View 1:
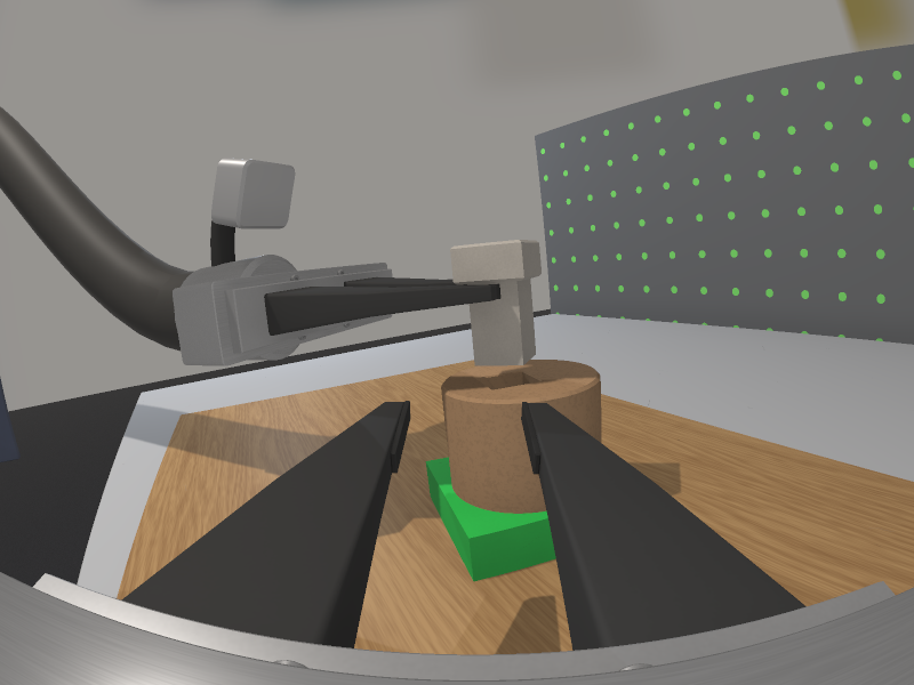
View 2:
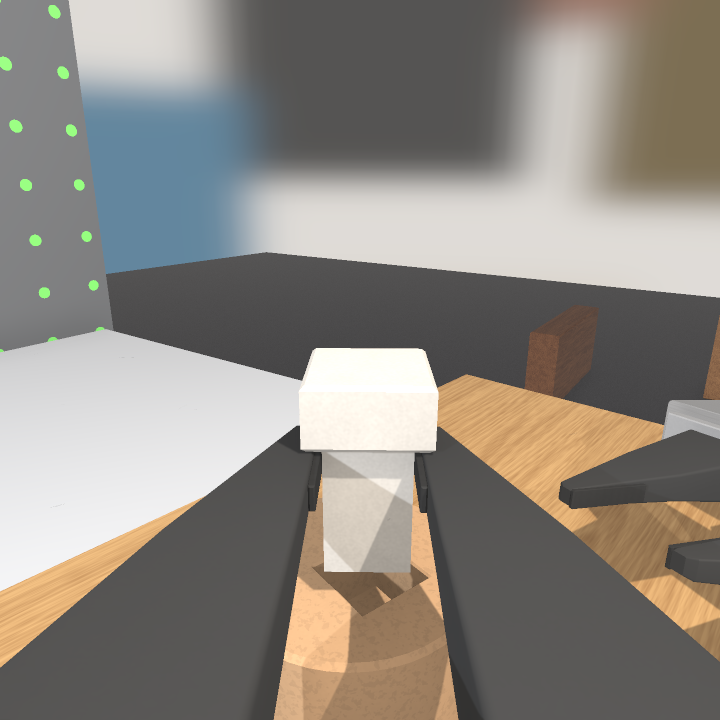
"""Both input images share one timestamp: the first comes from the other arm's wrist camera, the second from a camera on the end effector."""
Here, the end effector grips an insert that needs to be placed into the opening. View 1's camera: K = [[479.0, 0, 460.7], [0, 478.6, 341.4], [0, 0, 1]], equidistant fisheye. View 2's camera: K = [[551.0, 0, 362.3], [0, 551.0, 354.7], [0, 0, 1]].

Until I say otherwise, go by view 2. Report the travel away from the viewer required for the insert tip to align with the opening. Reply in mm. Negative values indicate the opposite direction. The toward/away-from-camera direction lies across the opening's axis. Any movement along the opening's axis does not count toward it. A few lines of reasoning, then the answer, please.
View 2: tip at (367, 545), opening at (370, 570)
View 1: tip at (506, 359), opening at (508, 379)
Let g be the gap along the axis, d the offset away from view 2's camera, and s the offset to the right in view 2
s ≈ -0.7 mm
In view 2 it looks 5.7 mm out along the axis: 0.78 g + 0.63 d = 5.7
In view 1 it looks -0.2 mm across the axis (right is positive): 0.95 d - 0.32 s = -0.2
Solving: g = 7.7 mm, d = -0.4 mm
So: 0.4
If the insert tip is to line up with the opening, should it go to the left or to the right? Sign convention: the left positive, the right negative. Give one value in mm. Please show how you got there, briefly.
Tip at (367, 545), opening at (370, 570)
Gap along the axis ≈ 7.7 mm
Pushed straight in, it lands at (367, 572)
Its miss has a component of 3.0 px to the left
Scale that way ≈ 4.1 px/mm
Offset = 3.0 / 4.1 = 0.7 mm
So: -0.7
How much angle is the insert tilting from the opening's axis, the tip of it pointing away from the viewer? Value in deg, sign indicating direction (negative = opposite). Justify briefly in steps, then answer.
If it were straight, the insert would be seen about 54° from end-on
It's seen about 54° from end-on
Its top leans 54 - 54 = 0°
So: 0
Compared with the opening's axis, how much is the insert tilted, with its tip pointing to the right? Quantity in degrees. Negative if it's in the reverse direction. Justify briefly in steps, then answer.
Tip at (367, 545)
30 mm back along its center line: (368, 430)
If it were straight, that would be at (368, 430)
The difference has a component of 0.0 px to the left
At about 4.48 px/mm, that's 0.0 / 4.48 = 0.0 mm
Its top leans asin(0.0 / 30) = 0° that way
So: 0
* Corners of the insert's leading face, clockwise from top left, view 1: (474, 365), (491, 354), (536, 354), (523, 365)
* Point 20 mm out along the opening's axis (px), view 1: (504, 329)
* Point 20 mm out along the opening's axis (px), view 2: (370, 499)
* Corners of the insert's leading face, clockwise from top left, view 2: (330, 521), (405, 521), (410, 572), (324, 571)
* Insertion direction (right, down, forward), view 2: [0.00, 0.95, 0.30]
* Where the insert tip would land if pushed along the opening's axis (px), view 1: (507, 379)
